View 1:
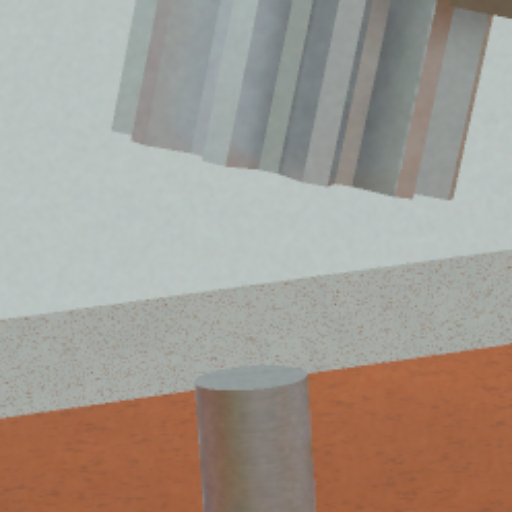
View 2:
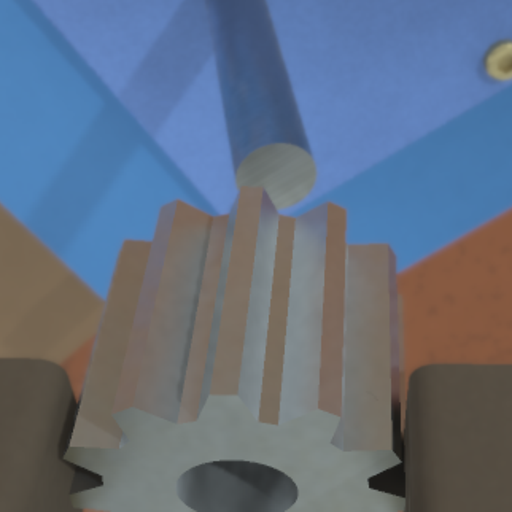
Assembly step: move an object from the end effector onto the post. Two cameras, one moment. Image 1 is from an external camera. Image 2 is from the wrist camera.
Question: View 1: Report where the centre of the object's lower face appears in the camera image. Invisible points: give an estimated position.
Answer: (282, 163)
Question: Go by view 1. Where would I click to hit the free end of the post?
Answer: (251, 377)
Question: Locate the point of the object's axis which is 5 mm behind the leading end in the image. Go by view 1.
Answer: (298, 86)
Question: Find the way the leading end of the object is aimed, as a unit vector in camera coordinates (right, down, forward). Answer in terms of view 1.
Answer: [-0.19, 0.95, 0.27]
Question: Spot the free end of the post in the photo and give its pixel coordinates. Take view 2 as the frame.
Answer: (276, 177)
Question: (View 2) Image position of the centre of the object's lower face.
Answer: (260, 286)
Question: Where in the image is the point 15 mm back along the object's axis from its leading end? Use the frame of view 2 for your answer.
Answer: (240, 465)
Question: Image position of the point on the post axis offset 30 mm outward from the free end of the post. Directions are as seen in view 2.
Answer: (337, 439)
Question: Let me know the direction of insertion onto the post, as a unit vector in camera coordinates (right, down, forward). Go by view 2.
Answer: [-0.22, -0.49, 0.84]
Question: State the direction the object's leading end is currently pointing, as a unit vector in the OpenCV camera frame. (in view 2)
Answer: [0.00, -0.63, 0.77]
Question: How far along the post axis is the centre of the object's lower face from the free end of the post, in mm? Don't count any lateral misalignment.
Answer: 14 mm
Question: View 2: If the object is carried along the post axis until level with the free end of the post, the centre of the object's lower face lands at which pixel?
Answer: (241, 181)
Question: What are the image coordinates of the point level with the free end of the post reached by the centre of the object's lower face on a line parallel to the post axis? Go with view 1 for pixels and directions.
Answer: (295, 378)
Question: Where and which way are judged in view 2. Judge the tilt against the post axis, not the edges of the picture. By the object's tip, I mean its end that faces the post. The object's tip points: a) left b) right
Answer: b
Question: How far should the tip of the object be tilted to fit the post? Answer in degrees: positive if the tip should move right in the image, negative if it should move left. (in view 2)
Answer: -13°
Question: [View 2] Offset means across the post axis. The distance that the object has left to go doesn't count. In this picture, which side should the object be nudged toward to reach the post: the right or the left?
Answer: It should be nudged toward the right.
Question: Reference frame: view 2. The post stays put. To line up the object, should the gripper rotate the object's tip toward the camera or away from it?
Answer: Rotate the tip 8° away from the camera.
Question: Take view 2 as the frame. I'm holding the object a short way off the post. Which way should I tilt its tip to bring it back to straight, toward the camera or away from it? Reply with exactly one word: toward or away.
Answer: away
